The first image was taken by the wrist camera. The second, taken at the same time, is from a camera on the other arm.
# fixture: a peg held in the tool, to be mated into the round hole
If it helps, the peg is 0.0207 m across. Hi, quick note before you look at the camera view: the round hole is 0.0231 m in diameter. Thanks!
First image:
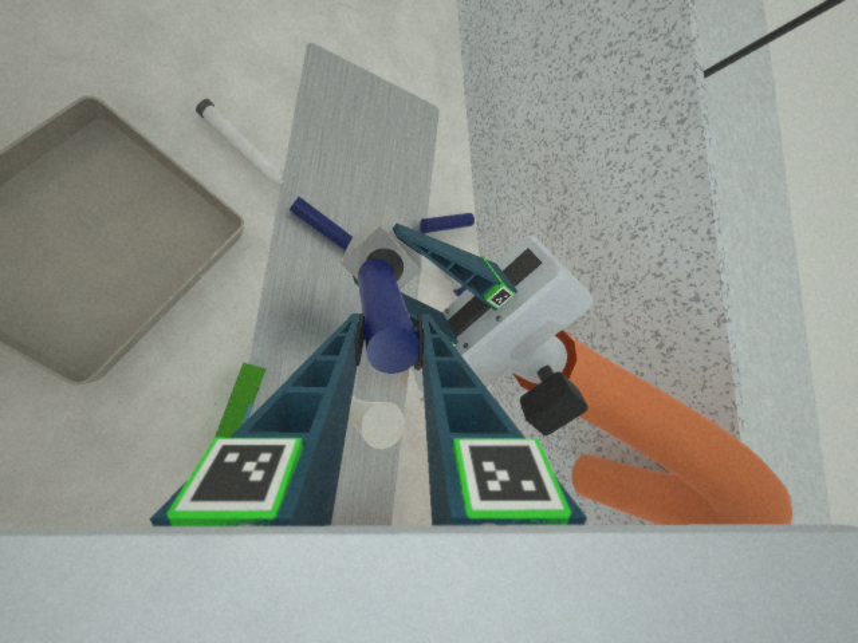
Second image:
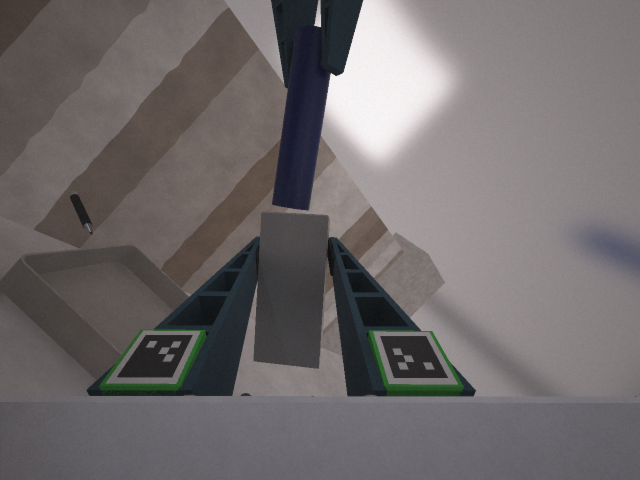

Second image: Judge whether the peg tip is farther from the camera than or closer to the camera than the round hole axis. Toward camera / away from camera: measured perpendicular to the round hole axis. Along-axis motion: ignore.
Farther
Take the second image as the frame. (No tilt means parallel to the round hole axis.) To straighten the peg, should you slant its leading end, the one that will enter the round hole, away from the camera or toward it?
toward
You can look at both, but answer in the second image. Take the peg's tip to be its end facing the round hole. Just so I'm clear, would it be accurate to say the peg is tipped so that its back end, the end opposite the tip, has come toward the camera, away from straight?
Yes
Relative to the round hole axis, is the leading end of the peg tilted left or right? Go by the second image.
Left
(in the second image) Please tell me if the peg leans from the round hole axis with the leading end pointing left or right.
Left
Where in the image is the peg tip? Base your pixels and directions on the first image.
(375, 275)
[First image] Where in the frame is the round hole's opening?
(384, 267)
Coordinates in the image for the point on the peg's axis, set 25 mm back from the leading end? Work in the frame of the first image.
(379, 291)
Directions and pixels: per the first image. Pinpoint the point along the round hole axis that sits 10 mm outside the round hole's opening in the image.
(383, 272)
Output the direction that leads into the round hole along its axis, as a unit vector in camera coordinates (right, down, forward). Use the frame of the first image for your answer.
[-0.02, -0.44, 0.90]
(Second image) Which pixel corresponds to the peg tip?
(290, 207)
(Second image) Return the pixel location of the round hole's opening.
(301, 214)
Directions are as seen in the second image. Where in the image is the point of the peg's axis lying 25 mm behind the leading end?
(297, 160)
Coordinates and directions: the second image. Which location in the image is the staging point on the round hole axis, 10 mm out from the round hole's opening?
(302, 196)
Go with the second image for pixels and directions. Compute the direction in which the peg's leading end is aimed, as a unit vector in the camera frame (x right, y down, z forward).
[-0.16, 0.98, 0.15]
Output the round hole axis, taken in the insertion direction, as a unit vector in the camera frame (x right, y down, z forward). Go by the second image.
[-0.06, 1.00, 0.04]
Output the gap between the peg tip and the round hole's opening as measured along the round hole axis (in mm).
3.8
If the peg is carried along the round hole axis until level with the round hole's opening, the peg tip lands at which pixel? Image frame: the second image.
(290, 214)
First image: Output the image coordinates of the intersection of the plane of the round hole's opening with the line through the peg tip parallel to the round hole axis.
(376, 273)
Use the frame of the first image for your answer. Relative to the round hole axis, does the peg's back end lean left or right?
Right
